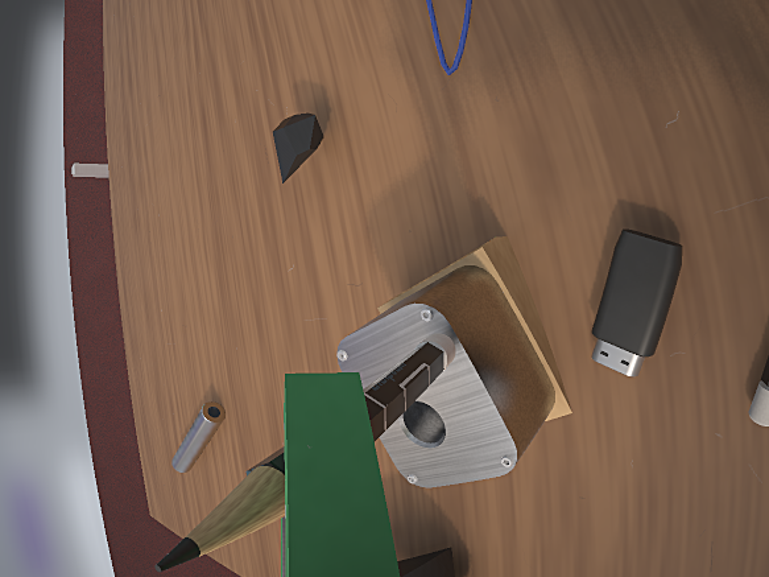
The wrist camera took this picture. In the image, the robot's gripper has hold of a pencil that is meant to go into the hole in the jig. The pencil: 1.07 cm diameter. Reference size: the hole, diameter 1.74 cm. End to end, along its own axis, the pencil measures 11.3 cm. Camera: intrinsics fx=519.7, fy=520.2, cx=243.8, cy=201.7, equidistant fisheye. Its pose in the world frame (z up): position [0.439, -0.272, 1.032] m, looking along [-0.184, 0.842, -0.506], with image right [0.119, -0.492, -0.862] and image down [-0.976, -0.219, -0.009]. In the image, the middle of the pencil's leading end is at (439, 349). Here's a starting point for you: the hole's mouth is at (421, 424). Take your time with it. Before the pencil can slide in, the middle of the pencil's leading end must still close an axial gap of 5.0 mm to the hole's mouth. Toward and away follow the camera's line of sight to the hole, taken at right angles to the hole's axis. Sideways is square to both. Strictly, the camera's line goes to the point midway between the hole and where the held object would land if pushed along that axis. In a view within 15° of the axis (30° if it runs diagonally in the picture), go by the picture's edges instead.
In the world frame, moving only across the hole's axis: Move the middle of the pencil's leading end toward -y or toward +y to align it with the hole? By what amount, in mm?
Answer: 5 mm +y
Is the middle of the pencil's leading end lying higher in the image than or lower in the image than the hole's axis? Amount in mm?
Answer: 14 mm higher
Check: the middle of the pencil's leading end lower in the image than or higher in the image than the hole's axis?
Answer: Higher
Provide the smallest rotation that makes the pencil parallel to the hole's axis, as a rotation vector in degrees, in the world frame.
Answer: [-11, -15, -5]
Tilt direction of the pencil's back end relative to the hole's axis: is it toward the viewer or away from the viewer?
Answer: Toward
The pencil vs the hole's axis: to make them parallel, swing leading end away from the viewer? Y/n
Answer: No
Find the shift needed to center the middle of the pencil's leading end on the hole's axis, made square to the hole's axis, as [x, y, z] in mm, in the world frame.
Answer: [-35.7, 5.3, -6.8]
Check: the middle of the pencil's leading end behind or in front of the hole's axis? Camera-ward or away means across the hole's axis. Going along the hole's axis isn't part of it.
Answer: In front
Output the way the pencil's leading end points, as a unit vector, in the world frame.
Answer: [-0.06, 0.38, -0.92]
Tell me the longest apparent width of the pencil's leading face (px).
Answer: 28
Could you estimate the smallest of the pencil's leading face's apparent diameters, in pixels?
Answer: 27
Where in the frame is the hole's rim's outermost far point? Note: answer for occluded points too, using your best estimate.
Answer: (408, 435)
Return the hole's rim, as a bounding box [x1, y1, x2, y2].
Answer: [401, 403, 442, 445]
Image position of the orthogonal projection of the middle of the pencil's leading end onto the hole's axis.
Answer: (413, 432)
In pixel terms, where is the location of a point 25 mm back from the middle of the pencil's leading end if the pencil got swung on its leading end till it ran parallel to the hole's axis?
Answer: (391, 390)
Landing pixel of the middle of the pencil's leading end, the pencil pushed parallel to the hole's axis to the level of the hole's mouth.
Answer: (447, 342)
